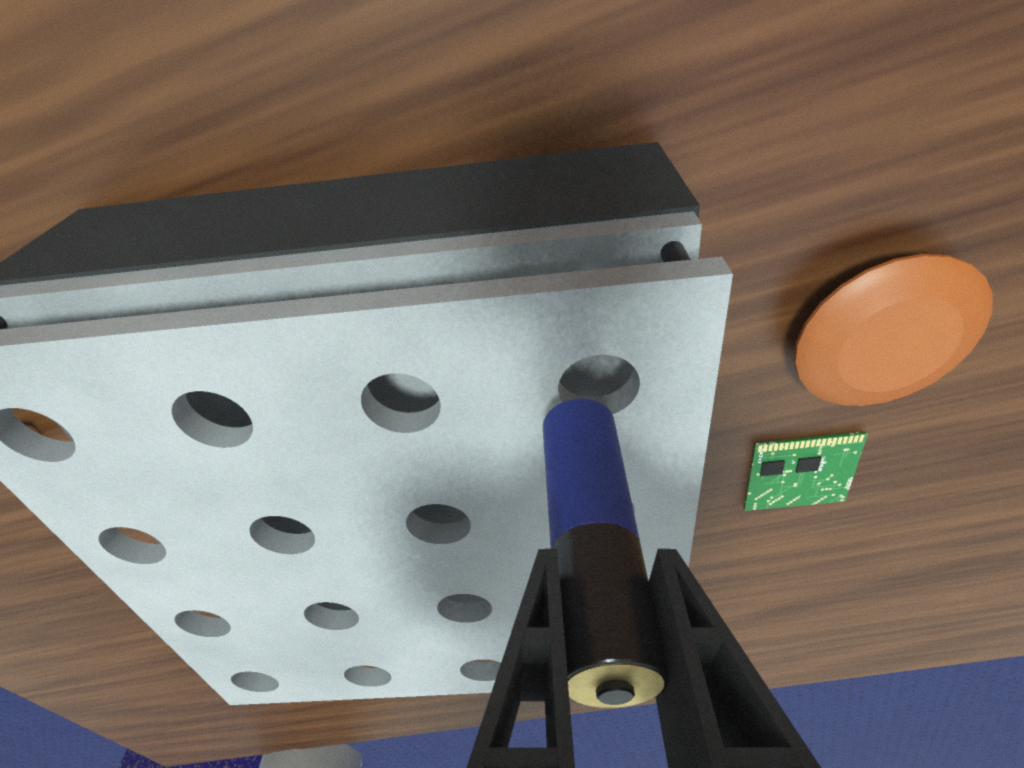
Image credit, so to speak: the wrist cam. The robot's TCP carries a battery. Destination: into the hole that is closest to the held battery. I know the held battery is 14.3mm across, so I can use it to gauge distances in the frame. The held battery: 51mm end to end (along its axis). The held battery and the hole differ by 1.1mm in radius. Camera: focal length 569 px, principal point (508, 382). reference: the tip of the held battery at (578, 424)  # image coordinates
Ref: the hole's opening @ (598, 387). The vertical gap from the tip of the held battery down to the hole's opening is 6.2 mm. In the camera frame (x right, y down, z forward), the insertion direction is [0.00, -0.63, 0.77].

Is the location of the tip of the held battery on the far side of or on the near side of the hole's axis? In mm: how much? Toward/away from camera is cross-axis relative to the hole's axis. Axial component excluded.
3.5 mm to the far side

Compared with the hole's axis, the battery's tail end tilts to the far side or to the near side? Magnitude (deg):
0 degrees
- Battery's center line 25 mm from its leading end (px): (592, 528)
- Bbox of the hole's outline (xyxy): [558, 354, 639, 417]
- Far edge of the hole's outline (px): (603, 416)
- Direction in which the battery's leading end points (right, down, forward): [0.00, -0.63, 0.78]
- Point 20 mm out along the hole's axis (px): (612, 460)
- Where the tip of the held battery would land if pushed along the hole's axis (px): (575, 403)
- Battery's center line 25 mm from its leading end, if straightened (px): (592, 528)
